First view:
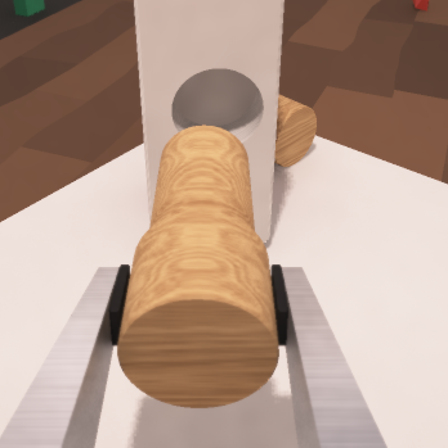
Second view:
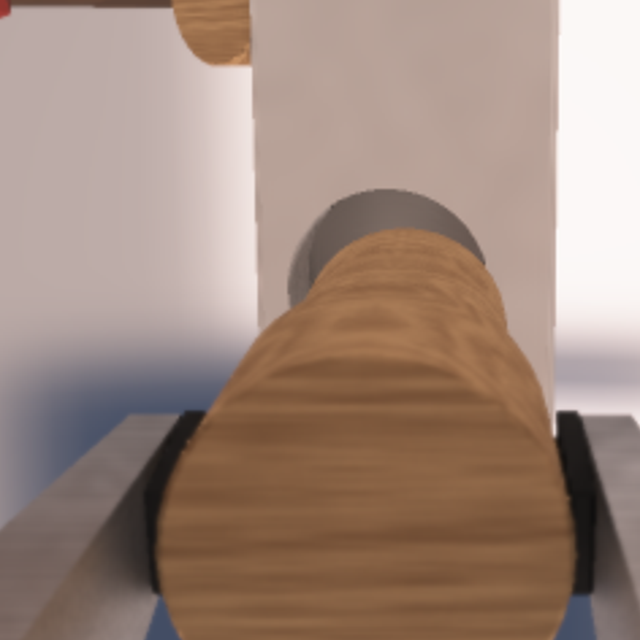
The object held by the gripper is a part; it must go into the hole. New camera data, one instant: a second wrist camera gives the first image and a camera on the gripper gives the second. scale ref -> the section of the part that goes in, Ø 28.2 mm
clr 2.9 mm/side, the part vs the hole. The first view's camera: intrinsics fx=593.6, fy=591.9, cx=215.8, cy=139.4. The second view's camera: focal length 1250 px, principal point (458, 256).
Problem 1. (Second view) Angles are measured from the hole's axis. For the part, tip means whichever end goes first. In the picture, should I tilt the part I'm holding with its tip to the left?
No
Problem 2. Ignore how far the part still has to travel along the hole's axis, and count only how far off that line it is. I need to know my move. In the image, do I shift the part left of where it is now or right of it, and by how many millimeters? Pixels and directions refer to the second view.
Left of it, 7 mm
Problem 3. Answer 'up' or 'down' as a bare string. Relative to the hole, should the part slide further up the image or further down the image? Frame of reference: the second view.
down
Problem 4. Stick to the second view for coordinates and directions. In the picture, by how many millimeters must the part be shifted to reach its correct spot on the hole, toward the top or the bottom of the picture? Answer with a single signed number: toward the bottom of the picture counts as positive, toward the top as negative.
+1 mm
